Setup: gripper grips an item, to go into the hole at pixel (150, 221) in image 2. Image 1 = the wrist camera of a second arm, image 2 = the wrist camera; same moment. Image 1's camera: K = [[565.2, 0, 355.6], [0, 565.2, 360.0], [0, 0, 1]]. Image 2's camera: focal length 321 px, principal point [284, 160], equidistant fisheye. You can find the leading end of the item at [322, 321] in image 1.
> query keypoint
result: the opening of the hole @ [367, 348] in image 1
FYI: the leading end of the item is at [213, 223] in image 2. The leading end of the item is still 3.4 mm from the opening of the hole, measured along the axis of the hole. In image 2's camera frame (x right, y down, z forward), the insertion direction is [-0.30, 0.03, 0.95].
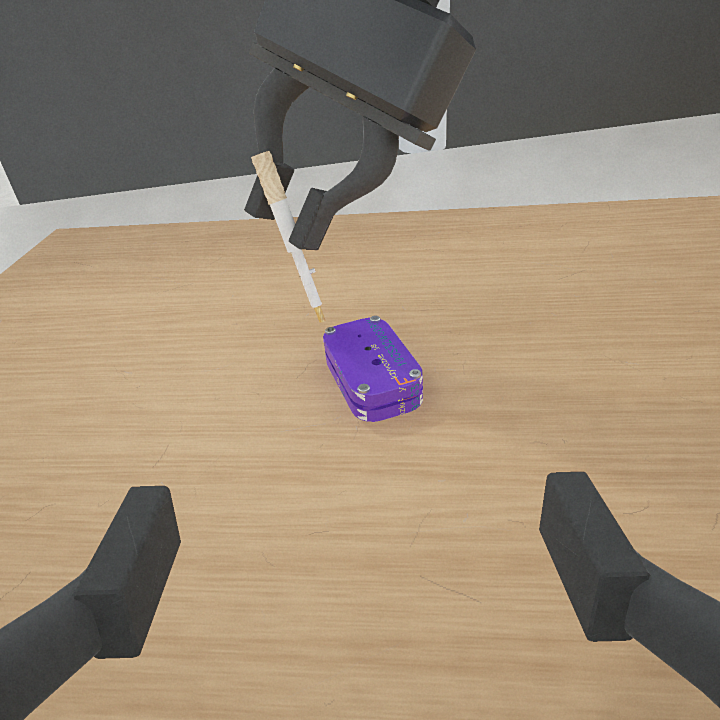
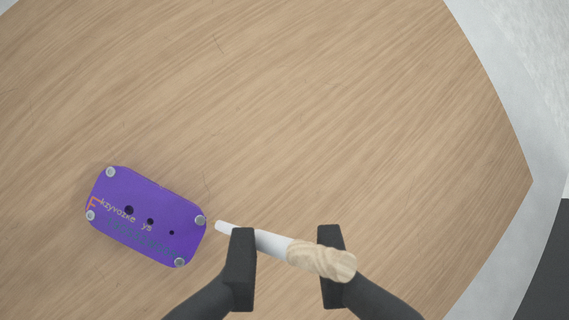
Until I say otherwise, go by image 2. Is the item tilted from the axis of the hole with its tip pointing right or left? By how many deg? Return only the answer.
left, 21 degrees
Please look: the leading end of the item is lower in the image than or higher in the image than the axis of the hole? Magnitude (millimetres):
lower, 1 mm
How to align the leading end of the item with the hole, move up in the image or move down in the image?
up
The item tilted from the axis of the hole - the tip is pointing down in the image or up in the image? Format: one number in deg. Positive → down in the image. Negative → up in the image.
-1
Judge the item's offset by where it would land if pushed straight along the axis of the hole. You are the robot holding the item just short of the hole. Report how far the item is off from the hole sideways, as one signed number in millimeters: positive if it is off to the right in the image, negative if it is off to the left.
+34 mm
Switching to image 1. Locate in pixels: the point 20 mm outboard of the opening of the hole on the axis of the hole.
[365, 315]
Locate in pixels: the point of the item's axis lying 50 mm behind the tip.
[290, 234]
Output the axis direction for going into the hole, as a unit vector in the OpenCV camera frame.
[0.08, 0.81, 0.59]
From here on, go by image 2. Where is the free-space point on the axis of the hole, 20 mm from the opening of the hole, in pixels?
[145, 228]
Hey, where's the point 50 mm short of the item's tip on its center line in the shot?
[268, 243]
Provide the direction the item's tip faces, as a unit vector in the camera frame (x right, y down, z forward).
[-0.62, 0.01, 0.78]
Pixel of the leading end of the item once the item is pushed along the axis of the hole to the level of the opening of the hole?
[213, 222]
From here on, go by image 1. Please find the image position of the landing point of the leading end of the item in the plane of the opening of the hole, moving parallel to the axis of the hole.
[323, 326]
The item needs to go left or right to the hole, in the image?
Right
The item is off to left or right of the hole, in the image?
Left
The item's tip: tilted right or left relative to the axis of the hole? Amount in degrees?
right, 13 degrees
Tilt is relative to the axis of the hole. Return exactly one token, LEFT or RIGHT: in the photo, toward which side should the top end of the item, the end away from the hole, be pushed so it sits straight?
RIGHT
